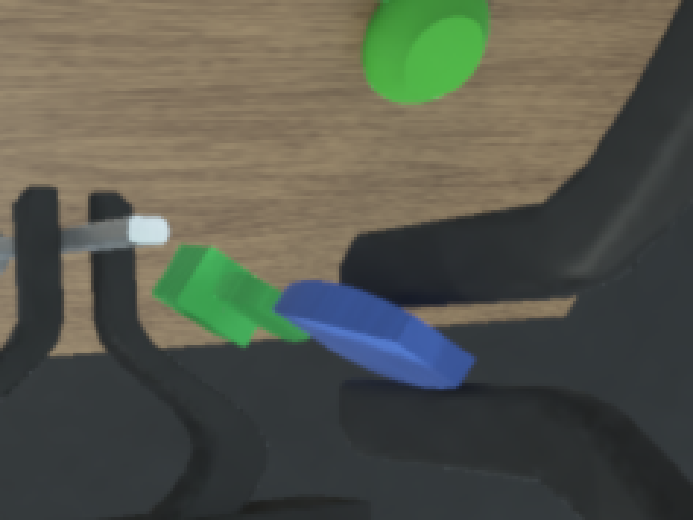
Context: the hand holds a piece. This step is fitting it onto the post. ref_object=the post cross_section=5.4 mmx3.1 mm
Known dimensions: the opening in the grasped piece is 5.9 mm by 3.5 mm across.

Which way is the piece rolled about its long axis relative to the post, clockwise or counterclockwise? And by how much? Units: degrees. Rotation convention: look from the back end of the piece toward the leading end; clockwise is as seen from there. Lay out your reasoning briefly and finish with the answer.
Across its leading end, its midline runs from [181, 314] to [212, 264]
Matched to the post, that would run from [195, 319] to [198, 259]
So it's rolled about 30° clockwise
Answer: Clockwise, 30°
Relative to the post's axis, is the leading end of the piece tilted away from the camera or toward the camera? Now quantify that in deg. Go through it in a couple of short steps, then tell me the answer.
Leading end at [197, 289]
50 mm back along its center line: [419, 346]
If it were straight, that would be at [583, 286]
The difference has a component of 138.6 px toward the camera
At about 9.86 px/mm, that's 138.6 / 9.86 = 14.1 mm
Its back end leans asin(14.1 / 50) = 16° that way, so its leading end points away from the camera
Answer: Away, 16°
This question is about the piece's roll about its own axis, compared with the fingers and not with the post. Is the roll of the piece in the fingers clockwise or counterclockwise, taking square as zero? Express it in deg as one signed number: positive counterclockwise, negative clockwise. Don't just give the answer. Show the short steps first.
Across its leading end, its midline runs from [181, 314] to [212, 264]
Square in the fingers, that would run from [196, 319] to [198, 259]
So it's rolled about 31° clockwise
Answer: -31
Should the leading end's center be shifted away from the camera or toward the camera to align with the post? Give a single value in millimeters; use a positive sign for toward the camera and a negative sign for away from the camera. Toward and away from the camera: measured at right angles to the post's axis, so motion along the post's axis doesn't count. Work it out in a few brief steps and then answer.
Leading end at [197, 289], post at [147, 230]
Gap along the axis ≈ 2.1 mm
Pushed straight on, it lands at [187, 289]
Its miss has a component of 36.2 px away from the camera
Scale that way ≈ 7.08 px/mm
Offset = 36.2 / 7.08 = 5.1 mm
Answer: 5.1
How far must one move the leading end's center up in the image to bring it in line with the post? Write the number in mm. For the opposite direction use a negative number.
7.4
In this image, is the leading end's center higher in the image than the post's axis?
No
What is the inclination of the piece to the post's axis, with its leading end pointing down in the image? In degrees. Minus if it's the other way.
-3
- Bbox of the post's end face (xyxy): [127, 216, 167, 244]
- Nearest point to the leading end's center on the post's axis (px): [156, 229]
